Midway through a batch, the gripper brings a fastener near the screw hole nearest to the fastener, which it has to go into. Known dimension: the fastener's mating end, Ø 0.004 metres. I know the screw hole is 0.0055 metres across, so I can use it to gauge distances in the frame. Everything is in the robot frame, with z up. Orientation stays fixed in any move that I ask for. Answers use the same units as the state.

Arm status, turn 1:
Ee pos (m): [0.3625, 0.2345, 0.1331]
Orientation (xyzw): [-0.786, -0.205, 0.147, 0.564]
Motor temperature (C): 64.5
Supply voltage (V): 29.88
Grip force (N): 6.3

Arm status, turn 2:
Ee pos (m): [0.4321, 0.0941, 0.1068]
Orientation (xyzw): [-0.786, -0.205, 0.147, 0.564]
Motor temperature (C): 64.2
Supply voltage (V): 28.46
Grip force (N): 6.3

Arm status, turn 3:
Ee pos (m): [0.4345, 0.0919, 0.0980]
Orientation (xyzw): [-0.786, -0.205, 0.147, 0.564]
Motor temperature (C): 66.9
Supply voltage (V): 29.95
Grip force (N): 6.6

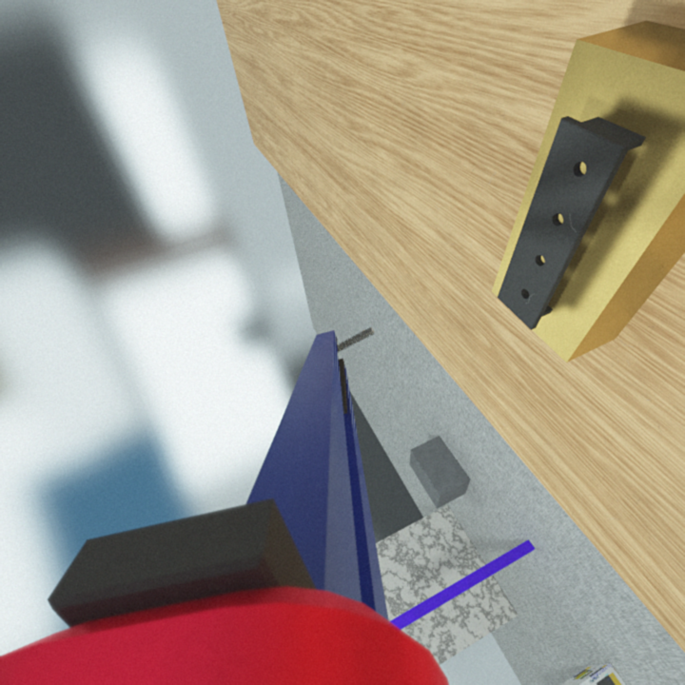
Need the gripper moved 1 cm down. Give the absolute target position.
[0.4345, 0.0919, 0.0880]

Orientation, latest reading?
[-0.786, -0.205, 0.147, 0.564]

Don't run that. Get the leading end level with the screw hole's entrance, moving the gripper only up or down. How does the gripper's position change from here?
[0.0000, 0.0000, -0.0887]
